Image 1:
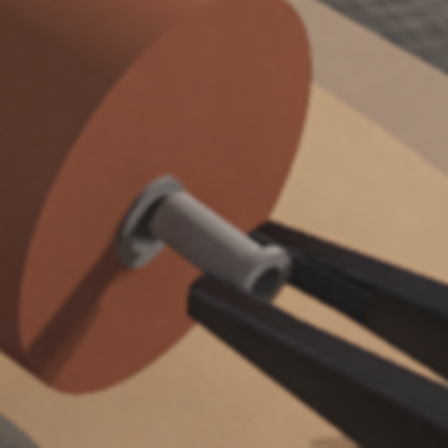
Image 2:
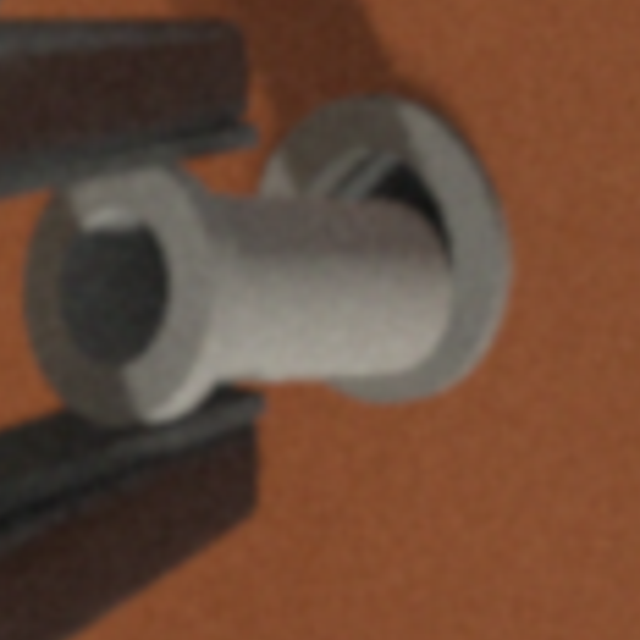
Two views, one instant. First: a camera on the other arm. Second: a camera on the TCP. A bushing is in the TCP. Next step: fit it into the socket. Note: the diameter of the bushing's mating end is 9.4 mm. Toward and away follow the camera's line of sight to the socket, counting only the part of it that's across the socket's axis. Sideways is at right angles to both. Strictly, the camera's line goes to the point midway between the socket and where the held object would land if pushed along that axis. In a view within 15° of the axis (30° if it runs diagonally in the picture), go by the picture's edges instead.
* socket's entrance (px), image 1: [153, 223]
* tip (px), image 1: [170, 214]
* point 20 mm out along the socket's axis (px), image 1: [244, 280]
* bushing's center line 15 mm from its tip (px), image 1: [232, 261]
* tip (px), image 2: [382, 286]
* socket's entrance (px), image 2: [370, 247]
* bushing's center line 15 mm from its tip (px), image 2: [211, 287]
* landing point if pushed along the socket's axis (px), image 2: [404, 282]
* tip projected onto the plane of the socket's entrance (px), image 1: [160, 209]
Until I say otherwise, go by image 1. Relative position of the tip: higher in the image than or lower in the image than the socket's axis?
higher
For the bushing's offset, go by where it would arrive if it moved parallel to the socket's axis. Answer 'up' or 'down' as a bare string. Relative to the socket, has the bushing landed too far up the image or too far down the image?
up
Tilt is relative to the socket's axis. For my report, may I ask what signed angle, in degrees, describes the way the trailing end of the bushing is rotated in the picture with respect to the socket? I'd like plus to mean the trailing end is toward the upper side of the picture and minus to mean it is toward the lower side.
-4°
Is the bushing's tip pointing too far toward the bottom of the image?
No
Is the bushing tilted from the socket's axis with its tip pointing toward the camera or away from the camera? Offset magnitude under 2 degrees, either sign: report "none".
away
